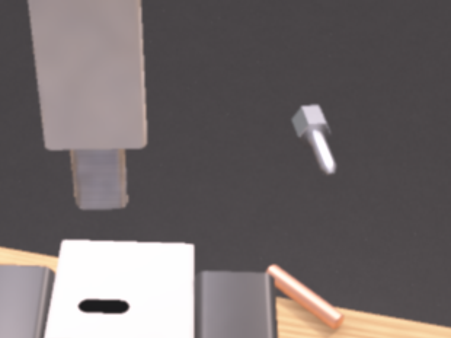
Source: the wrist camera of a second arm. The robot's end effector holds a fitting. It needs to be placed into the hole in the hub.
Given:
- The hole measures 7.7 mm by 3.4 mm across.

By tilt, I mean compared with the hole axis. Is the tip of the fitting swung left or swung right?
It's swung right.
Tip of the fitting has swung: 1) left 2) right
2
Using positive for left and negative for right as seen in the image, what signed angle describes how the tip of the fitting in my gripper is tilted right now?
-2°
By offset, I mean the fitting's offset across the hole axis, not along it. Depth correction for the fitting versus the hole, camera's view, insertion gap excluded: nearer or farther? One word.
nearer
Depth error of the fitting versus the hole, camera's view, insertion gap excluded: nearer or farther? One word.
farther
